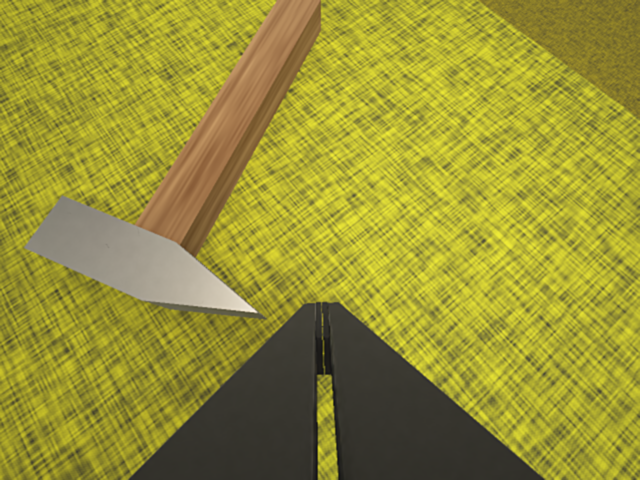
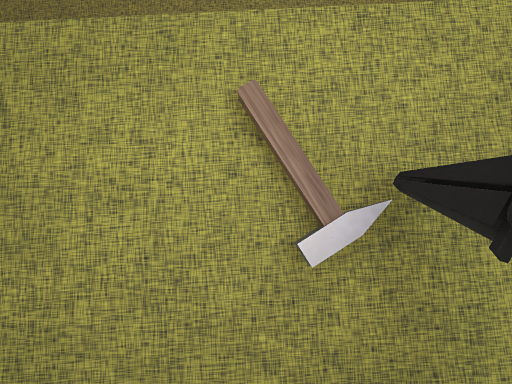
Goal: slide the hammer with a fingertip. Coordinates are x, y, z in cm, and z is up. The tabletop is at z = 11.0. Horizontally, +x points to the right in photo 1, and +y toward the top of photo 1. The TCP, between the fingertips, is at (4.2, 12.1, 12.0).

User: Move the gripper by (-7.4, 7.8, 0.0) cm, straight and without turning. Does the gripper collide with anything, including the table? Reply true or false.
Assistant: true

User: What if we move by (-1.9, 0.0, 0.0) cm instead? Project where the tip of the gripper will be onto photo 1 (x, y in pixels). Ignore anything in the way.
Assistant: (277, 317)
